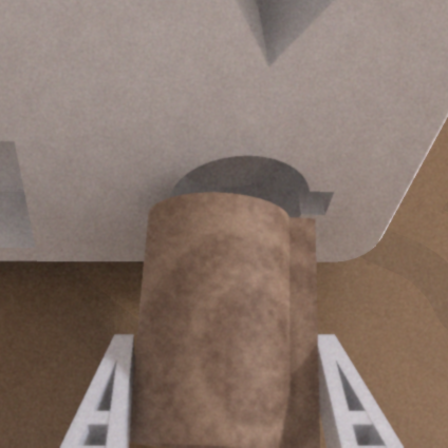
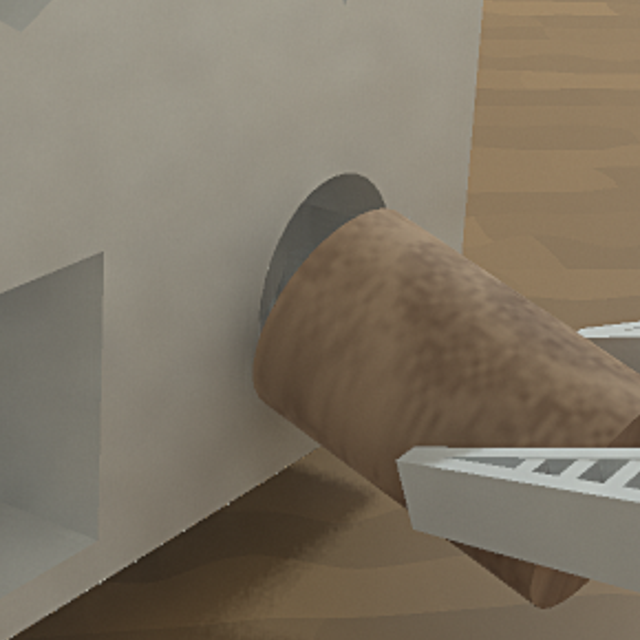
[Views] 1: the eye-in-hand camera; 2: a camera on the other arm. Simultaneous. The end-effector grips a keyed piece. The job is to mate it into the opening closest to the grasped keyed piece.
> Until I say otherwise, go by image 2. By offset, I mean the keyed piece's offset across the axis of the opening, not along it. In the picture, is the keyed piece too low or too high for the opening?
It's too low in the picture.

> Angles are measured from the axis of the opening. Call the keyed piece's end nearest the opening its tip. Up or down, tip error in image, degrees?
Up 16°

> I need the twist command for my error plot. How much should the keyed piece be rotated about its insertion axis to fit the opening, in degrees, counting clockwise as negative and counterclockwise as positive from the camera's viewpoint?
-4°

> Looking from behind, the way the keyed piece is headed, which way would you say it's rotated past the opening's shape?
Counterclockwise.

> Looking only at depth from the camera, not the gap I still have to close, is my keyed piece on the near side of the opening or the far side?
It's on the near side.

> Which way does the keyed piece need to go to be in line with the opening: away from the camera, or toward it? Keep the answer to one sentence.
It needs to go away from the camera.

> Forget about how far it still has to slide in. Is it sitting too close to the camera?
Yes
